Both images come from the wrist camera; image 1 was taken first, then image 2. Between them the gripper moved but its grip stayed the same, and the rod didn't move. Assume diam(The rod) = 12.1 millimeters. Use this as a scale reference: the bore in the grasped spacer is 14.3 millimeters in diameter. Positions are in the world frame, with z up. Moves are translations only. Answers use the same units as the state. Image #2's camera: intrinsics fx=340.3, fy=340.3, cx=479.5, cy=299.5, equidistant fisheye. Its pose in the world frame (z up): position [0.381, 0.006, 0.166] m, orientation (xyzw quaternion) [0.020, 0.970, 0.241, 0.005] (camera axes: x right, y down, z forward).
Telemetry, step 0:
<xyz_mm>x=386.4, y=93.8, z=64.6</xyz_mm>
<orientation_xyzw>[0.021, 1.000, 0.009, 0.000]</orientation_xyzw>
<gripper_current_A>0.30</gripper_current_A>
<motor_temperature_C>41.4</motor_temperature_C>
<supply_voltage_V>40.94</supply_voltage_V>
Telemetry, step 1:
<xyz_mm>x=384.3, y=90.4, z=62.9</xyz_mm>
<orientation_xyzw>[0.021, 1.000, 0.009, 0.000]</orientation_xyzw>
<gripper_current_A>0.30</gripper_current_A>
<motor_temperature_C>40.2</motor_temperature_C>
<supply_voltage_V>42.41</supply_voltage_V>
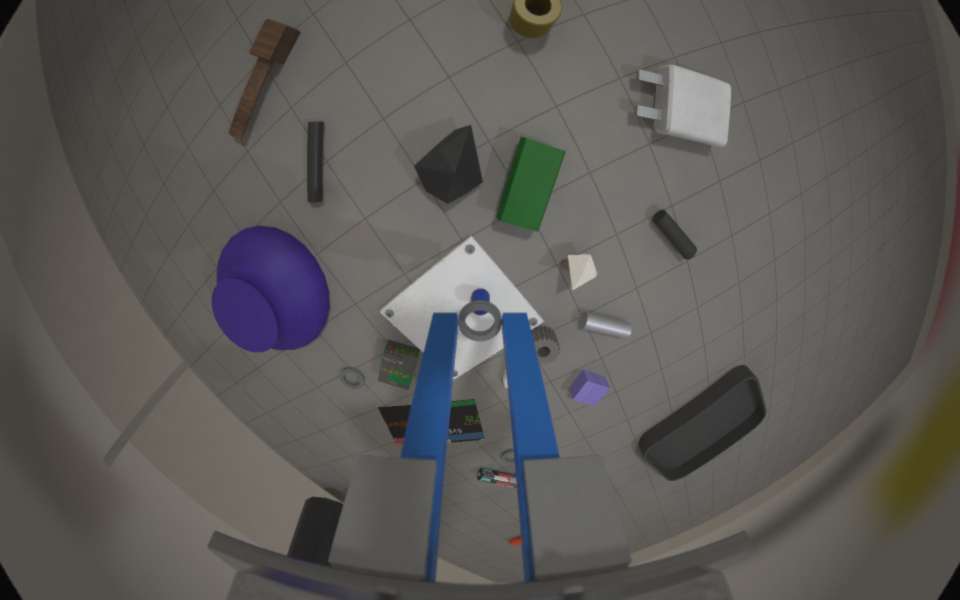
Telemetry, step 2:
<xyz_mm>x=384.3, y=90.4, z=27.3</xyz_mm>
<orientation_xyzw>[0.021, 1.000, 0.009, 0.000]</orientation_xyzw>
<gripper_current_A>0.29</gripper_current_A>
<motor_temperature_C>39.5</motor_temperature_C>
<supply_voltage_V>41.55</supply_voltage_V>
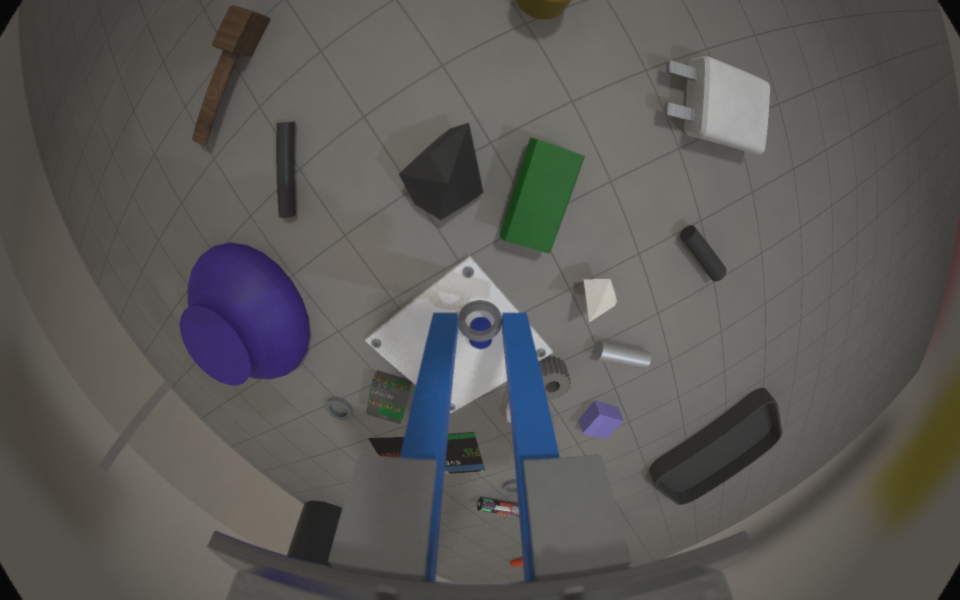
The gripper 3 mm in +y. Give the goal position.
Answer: x=384.3, y=93.4, z=27.3
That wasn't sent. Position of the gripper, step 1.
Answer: x=384.3, y=90.4, z=62.9
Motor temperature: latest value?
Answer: 39.5 C
